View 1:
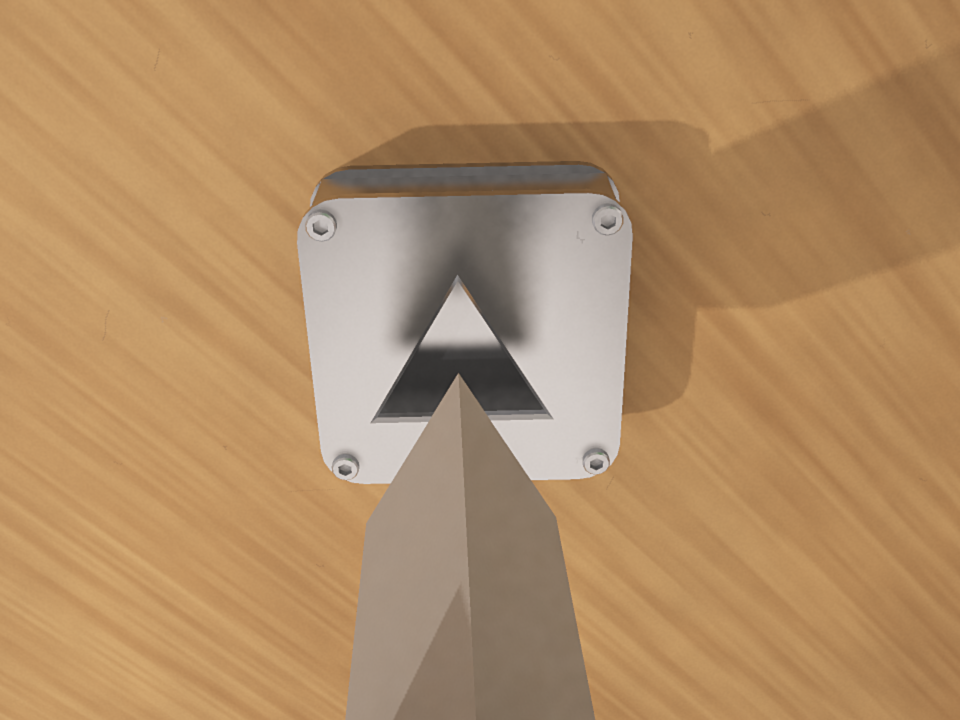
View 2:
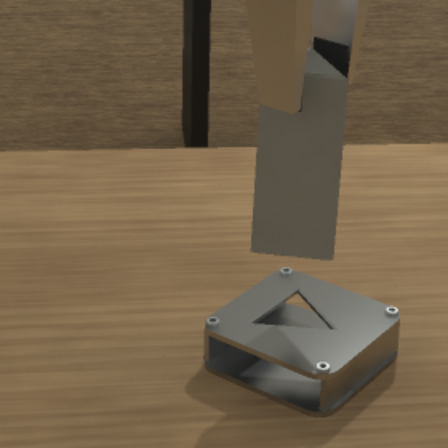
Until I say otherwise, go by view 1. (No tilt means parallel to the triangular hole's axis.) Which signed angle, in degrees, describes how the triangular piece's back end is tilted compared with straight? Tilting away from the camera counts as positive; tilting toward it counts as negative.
-3°

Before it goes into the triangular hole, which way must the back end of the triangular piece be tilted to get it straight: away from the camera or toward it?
The back end must be tilted 3° away from the camera.

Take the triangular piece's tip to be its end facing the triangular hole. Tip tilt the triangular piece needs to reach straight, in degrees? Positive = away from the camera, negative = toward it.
-3°

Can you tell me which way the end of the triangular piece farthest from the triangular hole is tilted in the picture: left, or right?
Right

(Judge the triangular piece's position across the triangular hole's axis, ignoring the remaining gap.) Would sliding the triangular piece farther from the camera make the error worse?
Yes

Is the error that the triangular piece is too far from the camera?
Yes

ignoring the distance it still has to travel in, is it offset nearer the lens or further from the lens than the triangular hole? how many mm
further from the lens, 1.8 mm
